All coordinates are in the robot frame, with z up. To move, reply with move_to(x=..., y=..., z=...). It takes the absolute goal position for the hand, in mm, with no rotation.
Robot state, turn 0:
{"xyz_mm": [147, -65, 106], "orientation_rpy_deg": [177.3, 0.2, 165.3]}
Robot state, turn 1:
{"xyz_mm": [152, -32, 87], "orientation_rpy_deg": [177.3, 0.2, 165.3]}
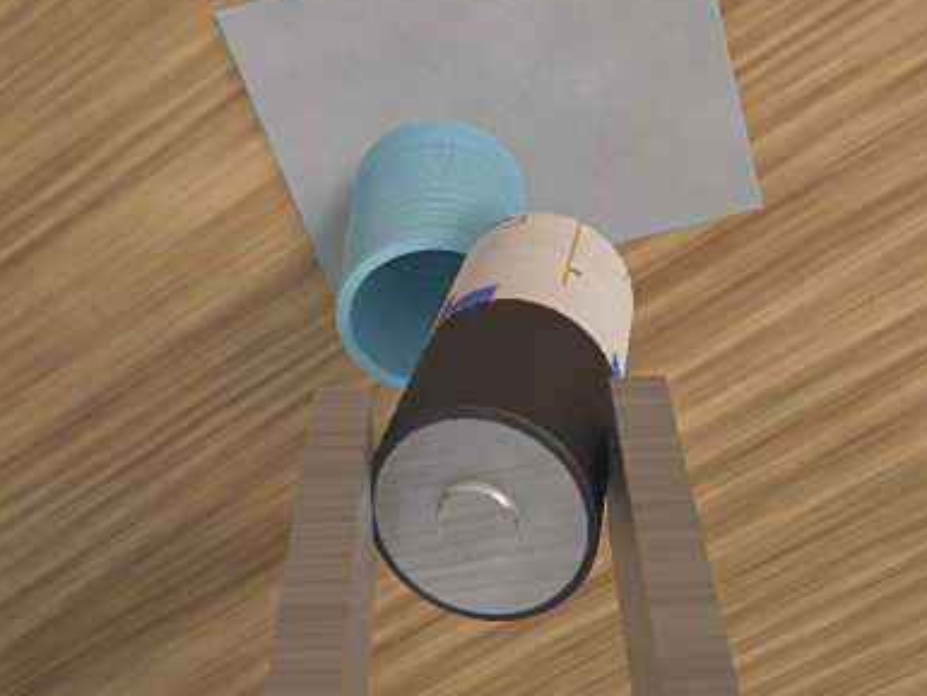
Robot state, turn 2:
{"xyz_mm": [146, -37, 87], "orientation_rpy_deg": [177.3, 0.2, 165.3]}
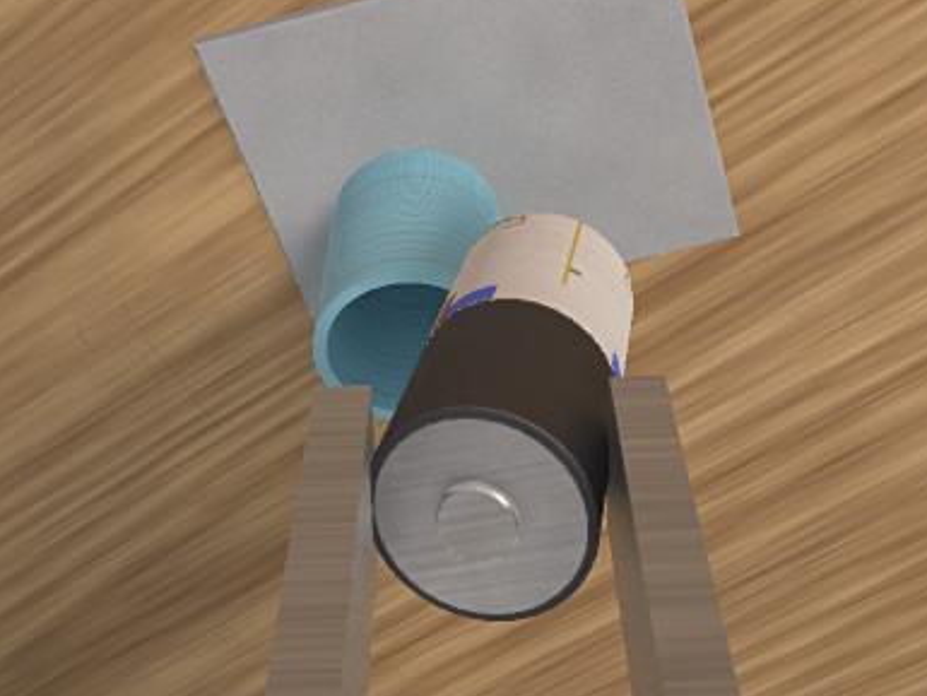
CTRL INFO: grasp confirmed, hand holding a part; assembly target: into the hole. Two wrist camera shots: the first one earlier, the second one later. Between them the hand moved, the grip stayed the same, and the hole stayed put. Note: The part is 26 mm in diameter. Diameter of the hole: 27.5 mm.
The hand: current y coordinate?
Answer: -37

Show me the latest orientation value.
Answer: [177.3, 0.2, 165.3]

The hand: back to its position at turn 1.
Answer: move_to(x=152, y=-32, z=87)
